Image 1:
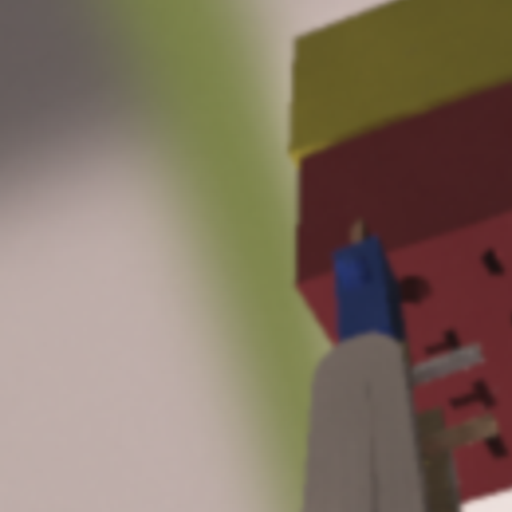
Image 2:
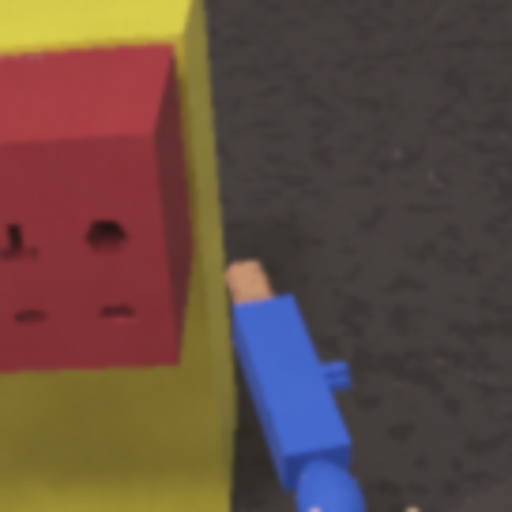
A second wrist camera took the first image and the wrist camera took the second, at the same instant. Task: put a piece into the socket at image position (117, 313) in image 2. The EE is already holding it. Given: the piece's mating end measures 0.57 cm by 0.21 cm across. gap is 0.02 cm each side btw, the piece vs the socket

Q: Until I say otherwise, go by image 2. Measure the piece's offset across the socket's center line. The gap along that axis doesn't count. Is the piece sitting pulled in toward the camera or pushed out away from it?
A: Pulled in toward the camera, 18.2 mm.
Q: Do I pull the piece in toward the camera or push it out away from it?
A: Push it out away from the camera, 18.2 mm.
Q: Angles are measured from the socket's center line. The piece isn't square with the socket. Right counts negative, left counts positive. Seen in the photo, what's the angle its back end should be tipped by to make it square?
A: 15.8°
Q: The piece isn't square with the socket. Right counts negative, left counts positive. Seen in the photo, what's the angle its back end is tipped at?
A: -15.8°
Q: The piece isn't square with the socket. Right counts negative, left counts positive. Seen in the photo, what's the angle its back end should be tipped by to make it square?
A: 15.8°
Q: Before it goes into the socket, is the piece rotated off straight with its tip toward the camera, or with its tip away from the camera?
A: It's rotated with its tip toward the camera.
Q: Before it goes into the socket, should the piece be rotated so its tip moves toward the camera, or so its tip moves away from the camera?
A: It should be rotated so its tip moves away from the camera.
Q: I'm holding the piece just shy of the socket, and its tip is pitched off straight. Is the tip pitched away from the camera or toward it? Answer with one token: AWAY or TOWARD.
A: TOWARD
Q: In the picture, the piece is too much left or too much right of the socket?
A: Too much right
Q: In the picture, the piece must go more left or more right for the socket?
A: More left
